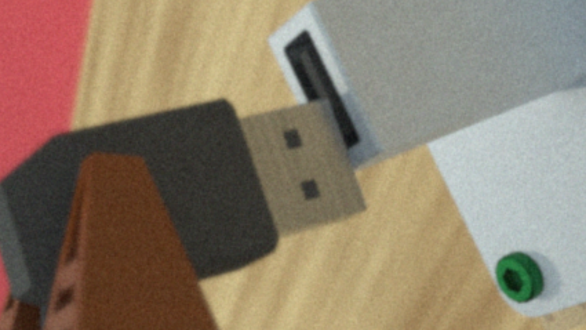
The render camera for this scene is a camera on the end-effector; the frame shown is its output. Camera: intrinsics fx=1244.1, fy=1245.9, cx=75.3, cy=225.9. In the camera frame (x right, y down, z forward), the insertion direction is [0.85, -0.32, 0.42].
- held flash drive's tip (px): (338, 159)
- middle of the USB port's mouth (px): (320, 93)
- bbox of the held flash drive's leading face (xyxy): [308, 96, 369, 221]
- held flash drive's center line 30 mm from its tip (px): (69, 225)
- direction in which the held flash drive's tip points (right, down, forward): [0.90, -0.22, 0.36]

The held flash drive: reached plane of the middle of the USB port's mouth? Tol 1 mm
yes
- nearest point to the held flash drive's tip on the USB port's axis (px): (314, 96)
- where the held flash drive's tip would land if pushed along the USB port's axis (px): (344, 156)

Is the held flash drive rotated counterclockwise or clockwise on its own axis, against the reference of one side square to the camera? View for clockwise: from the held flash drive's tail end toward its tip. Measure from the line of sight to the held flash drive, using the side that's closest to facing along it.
counterclockwise

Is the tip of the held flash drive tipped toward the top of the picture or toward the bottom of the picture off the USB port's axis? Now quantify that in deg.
down, 6 deg

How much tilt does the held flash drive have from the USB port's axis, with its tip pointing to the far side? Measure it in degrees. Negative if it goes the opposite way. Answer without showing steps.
-3

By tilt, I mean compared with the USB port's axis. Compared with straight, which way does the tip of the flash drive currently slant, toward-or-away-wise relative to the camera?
Toward the camera
